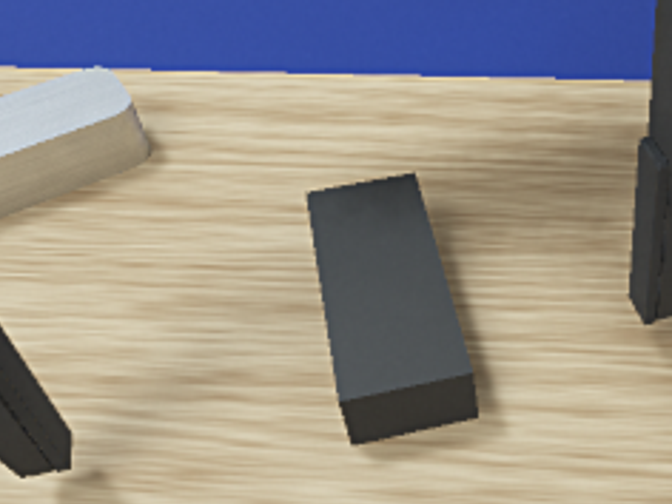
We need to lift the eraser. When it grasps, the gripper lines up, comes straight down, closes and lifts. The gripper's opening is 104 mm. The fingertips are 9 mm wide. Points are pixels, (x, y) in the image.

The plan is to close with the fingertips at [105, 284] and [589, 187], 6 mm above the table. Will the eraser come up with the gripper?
Yes
